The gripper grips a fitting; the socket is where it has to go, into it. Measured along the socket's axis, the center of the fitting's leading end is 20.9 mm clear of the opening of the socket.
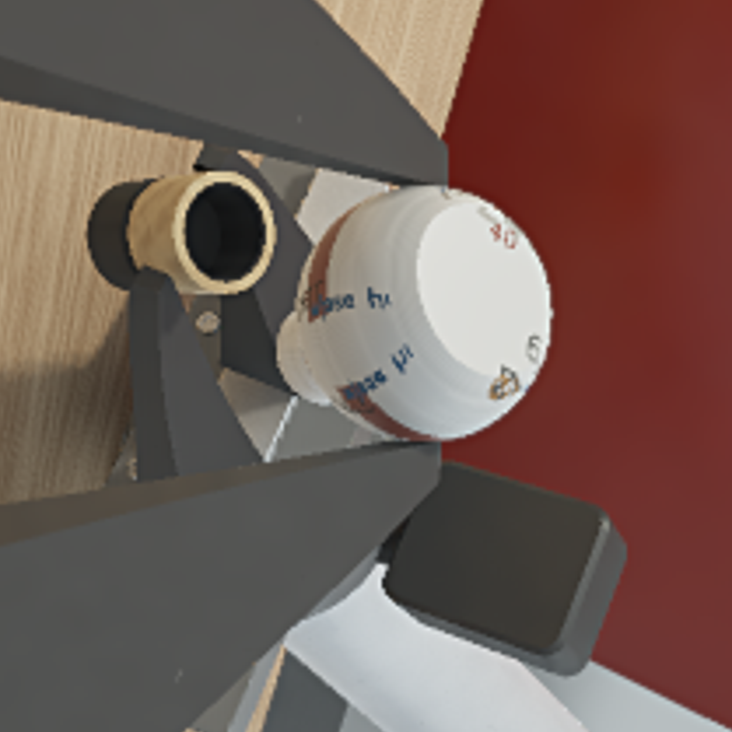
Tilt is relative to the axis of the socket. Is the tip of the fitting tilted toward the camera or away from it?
away
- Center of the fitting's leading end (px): [316, 356]
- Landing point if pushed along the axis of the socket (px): [215, 349]
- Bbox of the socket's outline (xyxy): [186, 185, 263, 279]
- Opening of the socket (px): [225, 232]
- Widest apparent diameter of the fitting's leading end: 95 px
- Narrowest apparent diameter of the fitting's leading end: 74 px

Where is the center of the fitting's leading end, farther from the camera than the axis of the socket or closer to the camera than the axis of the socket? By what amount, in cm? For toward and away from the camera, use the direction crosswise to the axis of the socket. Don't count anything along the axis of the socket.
0.16 cm closer

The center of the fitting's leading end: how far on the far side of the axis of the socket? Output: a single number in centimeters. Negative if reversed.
-0.16
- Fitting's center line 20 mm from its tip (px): [423, 314]

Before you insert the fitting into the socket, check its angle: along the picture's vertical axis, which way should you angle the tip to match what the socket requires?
Up
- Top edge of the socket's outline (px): [225, 185]
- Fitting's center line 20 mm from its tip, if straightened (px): [432, 363]
